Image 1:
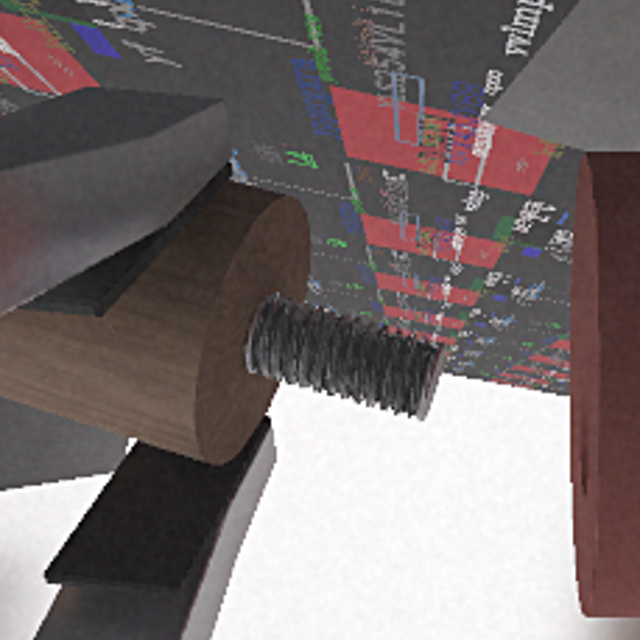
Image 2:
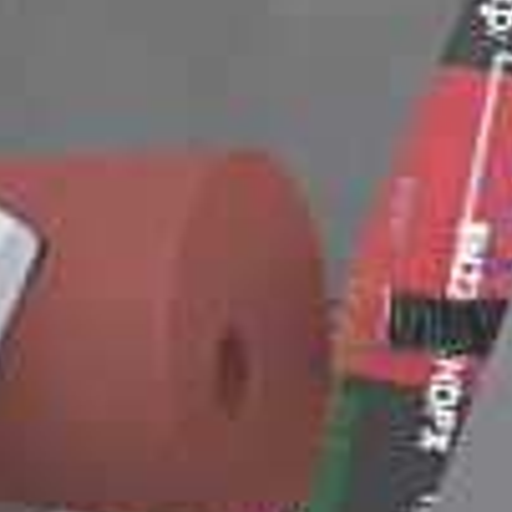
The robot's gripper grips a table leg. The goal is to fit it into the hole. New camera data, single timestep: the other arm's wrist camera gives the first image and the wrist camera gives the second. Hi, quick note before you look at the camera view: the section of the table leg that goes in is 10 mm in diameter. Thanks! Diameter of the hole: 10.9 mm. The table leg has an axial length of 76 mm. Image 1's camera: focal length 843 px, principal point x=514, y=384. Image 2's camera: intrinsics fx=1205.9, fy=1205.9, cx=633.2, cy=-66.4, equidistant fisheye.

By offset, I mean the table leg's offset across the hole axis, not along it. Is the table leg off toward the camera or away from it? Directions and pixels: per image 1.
away
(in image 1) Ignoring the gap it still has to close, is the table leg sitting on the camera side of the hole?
No
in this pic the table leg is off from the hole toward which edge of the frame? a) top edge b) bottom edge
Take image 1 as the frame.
a
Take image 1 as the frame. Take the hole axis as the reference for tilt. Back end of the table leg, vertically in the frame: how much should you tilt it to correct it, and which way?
16°, down
